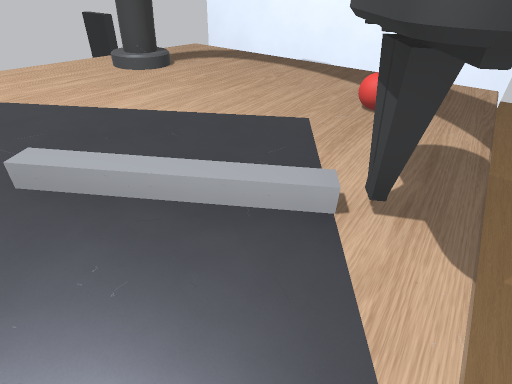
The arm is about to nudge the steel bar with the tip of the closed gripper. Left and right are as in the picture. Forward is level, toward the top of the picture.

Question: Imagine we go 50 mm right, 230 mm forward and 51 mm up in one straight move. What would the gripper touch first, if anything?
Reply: Nothing
